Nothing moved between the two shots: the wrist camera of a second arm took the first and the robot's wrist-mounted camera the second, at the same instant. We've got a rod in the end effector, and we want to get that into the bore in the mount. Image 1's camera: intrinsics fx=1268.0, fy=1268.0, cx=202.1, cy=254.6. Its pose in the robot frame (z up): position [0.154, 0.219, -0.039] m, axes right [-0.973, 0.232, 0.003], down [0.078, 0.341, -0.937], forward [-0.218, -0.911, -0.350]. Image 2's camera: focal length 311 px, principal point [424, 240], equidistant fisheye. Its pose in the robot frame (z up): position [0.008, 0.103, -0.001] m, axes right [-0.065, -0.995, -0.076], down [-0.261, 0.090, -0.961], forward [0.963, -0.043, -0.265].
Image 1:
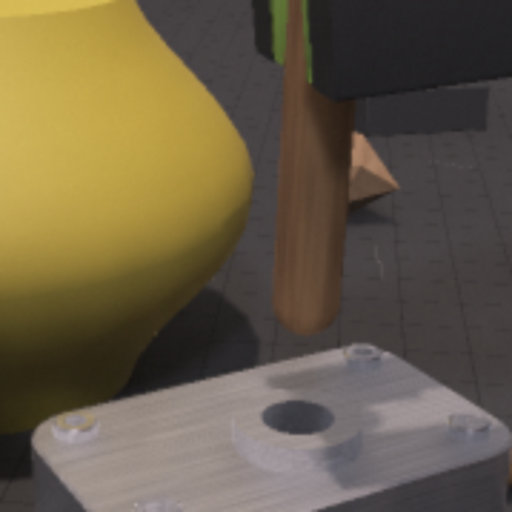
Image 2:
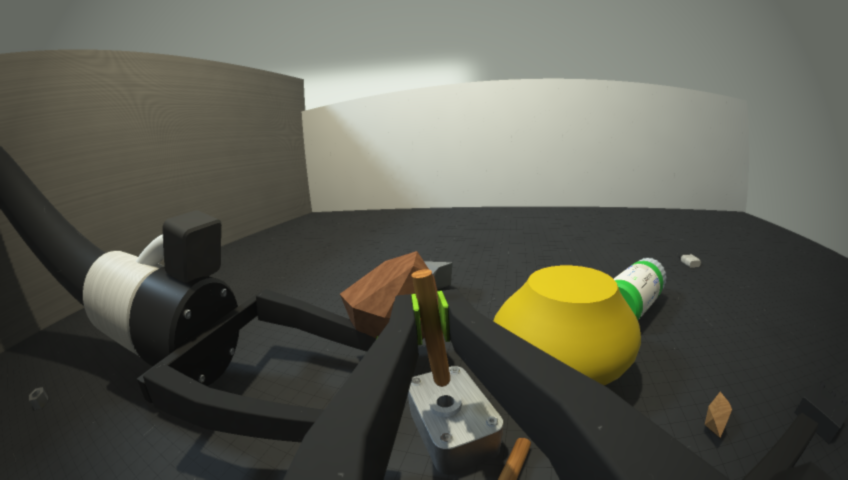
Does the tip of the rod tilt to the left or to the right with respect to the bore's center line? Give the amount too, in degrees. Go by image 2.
right, 6°
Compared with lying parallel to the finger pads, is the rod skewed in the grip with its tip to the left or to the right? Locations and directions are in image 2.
right
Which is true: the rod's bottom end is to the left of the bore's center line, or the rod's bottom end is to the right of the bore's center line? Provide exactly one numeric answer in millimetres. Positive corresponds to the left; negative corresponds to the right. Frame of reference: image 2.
1
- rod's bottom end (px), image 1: [304, 330]
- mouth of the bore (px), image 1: [297, 417]
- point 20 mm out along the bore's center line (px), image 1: [303, 254]
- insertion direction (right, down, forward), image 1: [0.00, 0.94, 0.35]
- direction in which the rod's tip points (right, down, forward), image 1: [-0.02, 0.90, 0.44]
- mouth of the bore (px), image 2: [445, 401]
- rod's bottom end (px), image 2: [443, 384]
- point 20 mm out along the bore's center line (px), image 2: [443, 369]
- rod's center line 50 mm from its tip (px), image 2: [423, 283]
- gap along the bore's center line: 11 mm
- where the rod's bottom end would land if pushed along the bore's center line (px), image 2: [444, 401]
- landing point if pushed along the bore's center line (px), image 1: [301, 419]
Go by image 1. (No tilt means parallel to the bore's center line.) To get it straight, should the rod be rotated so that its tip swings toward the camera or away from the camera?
Toward the camera
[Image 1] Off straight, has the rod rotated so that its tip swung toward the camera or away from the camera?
Away from the camera
